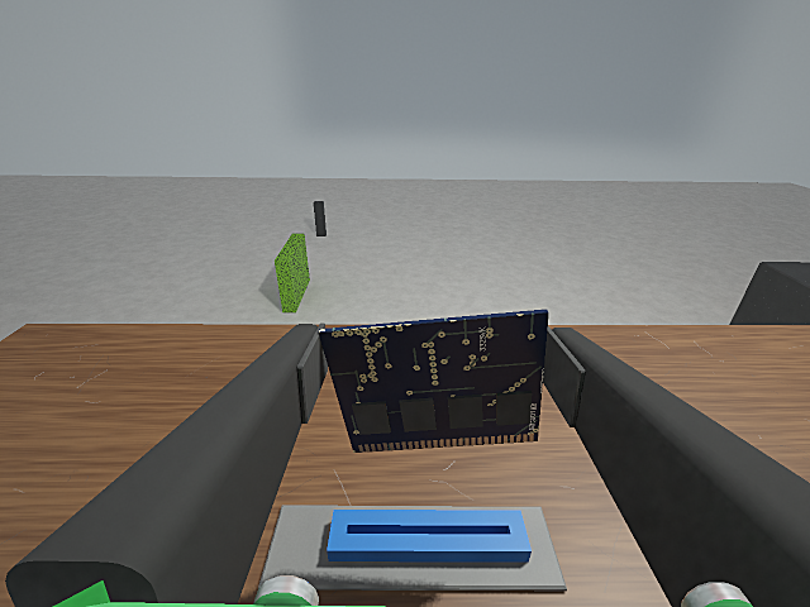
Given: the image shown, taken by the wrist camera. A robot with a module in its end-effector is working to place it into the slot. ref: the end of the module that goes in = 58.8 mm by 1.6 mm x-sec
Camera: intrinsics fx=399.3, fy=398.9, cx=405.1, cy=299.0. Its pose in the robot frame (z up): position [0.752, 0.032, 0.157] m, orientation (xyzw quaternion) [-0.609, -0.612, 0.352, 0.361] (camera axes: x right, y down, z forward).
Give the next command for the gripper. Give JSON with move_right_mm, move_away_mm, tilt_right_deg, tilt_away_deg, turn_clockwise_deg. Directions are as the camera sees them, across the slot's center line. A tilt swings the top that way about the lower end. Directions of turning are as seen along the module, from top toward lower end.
{"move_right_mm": -3.0, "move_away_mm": -2.2, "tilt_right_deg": 7, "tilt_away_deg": 4, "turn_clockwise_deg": -1}
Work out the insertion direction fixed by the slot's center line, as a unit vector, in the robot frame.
[0.00, 0.00, -1.00]
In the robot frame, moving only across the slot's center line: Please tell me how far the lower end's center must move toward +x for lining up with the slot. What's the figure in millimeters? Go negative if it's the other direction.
1.7
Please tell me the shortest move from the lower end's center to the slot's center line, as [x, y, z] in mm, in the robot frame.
[1.7, -3.3, 0.0]
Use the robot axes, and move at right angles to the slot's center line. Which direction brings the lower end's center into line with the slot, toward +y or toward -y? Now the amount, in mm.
3.3 mm -y
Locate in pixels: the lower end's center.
[443, 445]
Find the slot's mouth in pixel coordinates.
[428, 529]
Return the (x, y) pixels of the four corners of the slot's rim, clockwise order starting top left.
[347, 524], [508, 525], [510, 534], [346, 533]
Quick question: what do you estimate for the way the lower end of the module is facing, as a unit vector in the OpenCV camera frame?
[0.12, 0.84, 0.53]
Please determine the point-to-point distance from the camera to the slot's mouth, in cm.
17.1 cm
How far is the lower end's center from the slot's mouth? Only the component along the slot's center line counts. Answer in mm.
43.1 mm
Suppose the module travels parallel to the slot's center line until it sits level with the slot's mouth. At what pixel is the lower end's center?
[436, 525]
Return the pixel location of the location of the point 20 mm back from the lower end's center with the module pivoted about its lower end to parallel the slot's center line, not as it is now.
[447, 399]
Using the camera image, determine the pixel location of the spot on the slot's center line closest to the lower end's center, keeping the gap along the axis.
[434, 449]
